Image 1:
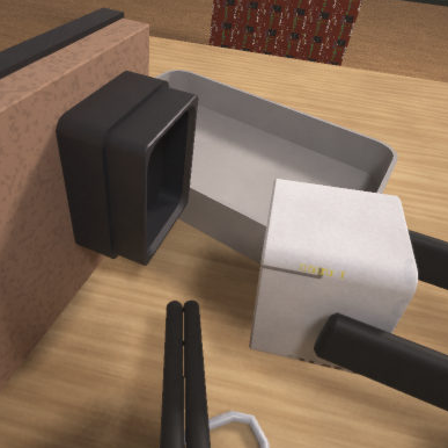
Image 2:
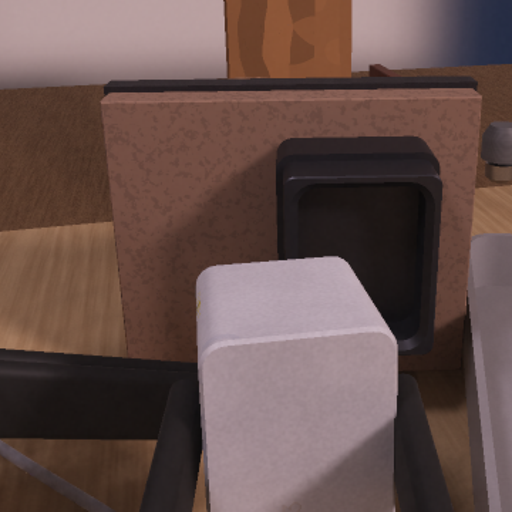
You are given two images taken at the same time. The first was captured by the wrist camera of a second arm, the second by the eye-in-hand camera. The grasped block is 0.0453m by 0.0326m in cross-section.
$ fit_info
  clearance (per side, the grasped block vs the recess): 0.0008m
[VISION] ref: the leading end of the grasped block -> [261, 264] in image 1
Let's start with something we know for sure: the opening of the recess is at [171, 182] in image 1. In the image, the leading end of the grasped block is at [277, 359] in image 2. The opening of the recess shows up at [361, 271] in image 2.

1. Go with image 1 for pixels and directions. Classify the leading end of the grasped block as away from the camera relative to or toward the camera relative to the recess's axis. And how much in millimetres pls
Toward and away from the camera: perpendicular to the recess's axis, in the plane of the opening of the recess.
Toward, 15.7 mm

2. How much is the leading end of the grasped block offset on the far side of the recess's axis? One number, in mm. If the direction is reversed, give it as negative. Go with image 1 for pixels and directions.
-15.7

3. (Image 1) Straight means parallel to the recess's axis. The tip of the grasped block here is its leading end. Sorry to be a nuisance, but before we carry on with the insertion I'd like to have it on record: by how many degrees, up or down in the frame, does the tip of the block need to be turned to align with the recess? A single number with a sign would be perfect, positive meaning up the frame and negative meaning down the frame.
+9.7°

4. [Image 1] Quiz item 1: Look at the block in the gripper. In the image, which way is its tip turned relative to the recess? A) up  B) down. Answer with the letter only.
B

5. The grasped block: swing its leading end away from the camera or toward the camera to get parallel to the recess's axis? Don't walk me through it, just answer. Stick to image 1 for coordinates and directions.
Away

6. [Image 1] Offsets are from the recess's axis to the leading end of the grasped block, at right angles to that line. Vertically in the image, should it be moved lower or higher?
Higher

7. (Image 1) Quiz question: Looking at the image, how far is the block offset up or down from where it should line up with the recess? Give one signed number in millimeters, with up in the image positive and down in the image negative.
-15.7 mm

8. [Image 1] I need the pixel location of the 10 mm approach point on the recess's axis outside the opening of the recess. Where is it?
[196, 190]

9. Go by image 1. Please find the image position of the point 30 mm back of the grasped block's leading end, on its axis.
[367, 284]

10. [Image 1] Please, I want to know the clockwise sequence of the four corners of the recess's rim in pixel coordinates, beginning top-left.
[194, 106], [185, 201], [149, 256], [150, 154]

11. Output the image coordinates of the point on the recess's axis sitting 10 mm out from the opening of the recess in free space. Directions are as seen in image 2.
[365, 289]

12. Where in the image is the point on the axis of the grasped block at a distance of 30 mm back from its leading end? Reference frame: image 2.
[299, 445]

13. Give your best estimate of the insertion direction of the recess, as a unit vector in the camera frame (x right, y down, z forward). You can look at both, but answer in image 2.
[-0.04, -0.33, 0.94]

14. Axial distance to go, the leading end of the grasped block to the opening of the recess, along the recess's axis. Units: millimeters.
40.3 mm

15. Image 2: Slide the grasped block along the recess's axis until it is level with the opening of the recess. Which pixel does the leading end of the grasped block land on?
[279, 272]

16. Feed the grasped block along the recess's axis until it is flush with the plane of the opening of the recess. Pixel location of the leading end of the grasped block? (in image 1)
[142, 220]

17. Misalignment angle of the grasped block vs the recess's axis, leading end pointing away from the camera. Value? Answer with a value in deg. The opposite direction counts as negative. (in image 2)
4.9
